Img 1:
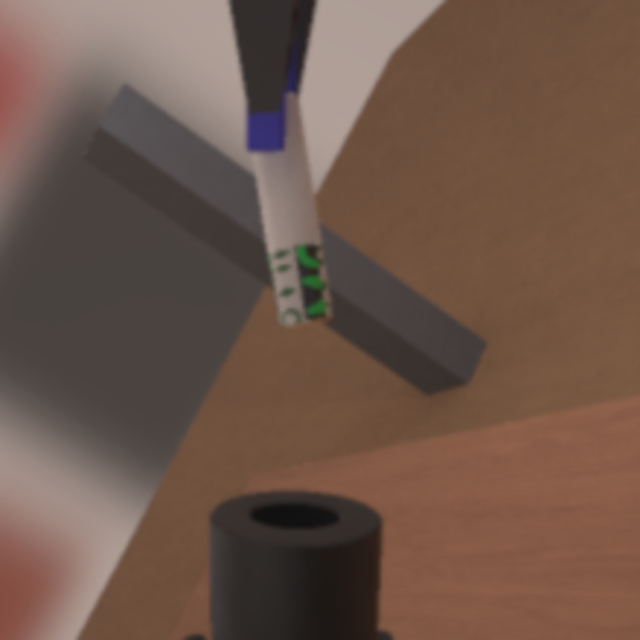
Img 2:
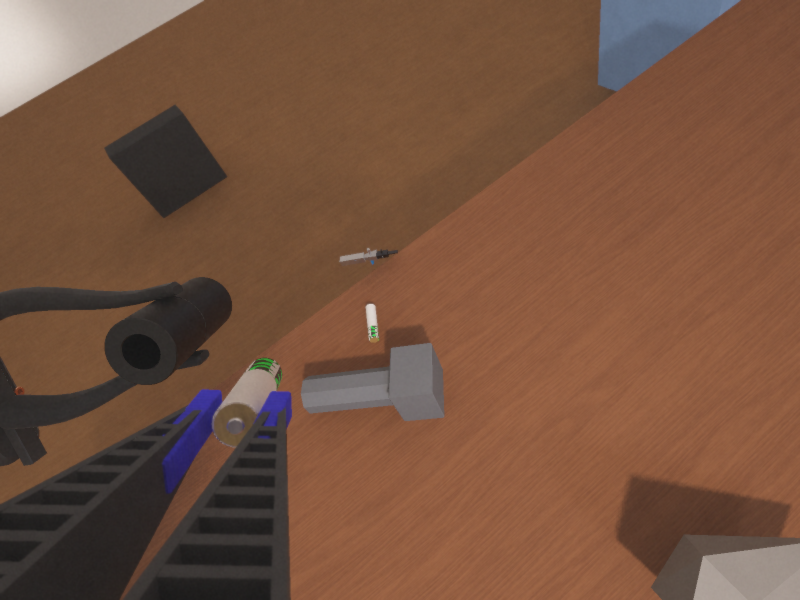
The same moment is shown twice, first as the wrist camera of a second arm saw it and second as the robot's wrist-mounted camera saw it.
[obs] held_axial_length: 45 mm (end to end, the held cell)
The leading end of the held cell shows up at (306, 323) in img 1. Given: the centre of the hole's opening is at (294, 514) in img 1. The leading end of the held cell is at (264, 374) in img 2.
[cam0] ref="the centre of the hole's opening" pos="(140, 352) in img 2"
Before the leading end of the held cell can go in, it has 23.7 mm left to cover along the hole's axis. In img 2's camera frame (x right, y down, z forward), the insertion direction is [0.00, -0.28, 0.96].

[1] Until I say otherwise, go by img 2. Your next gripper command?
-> Swing the held cell's rear end 7.3° left and 10.4° toward the bottom of the picture, pivoting on its leading end. Shift the held cell 50 mm left and 3 mm toward the bottom of the picture. Then slide it straight in.
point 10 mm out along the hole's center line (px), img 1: (295, 449)
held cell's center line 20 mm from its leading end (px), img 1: (291, 224)
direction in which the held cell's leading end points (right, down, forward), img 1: [0.17, 0.98, 0.07]
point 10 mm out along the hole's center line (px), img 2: (125, 364)
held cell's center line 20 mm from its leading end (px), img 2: (254, 393)
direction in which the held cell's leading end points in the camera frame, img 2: [-0.13, -0.10, 0.99]
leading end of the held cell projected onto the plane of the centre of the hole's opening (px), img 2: (282, 345)
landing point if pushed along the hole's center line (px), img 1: (304, 438)
